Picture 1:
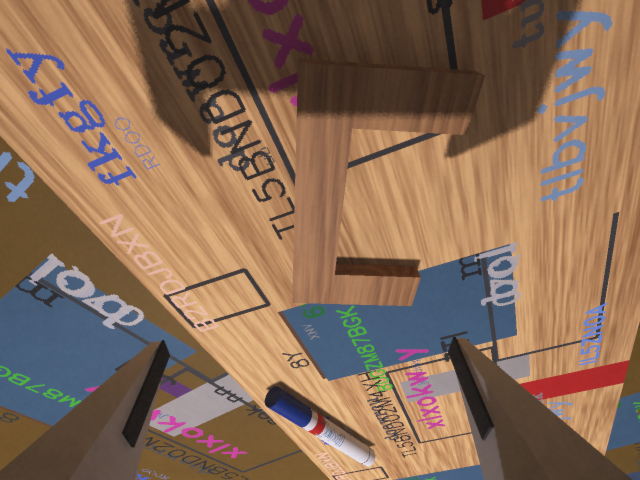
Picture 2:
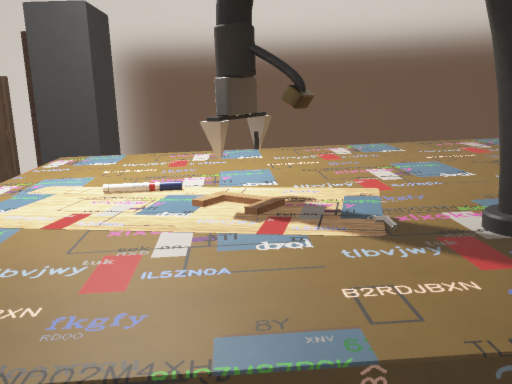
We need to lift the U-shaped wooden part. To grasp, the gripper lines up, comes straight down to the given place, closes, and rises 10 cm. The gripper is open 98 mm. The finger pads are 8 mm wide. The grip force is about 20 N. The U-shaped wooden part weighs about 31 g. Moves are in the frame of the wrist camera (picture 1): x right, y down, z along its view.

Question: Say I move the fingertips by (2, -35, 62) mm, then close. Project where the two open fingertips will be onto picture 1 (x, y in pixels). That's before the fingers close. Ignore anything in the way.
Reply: (224, 244) and (409, 243)

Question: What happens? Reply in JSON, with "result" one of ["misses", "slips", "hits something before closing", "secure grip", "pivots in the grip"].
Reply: {"result": "secure grip"}
